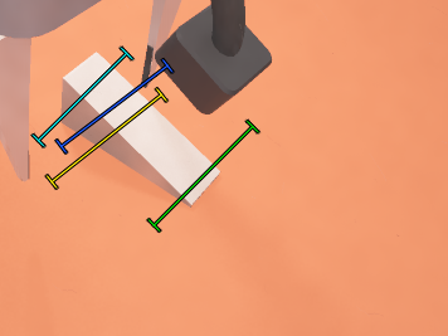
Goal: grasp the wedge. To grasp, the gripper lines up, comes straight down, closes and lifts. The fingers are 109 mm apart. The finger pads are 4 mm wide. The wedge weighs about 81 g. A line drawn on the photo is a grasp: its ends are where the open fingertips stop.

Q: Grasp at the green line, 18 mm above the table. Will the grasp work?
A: No
